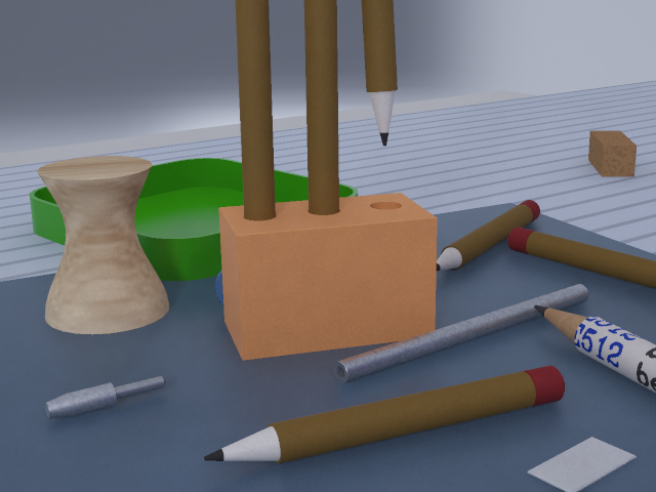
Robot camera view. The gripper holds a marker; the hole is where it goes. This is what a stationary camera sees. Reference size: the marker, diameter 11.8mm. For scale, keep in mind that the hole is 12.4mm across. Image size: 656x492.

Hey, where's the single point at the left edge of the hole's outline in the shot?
[370, 205]
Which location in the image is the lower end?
[384, 146]
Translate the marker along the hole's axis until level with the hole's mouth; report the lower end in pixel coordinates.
[384, 205]
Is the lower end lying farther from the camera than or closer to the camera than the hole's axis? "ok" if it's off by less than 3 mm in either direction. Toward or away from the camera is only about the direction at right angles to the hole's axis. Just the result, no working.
ok
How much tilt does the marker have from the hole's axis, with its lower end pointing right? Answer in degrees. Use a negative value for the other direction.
+3.1
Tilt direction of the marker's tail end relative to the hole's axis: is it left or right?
Left
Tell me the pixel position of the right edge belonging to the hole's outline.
[401, 205]
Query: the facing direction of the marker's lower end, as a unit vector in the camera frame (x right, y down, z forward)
[0.07, 0.97, 0.22]
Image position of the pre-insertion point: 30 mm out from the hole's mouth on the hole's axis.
[386, 129]
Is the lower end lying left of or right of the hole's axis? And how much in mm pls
0.5 mm left
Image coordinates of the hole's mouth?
[386, 205]
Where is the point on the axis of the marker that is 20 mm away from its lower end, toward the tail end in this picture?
[382, 93]
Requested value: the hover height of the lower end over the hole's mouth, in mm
23.4
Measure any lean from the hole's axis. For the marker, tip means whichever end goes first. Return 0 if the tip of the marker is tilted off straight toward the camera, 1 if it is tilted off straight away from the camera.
0
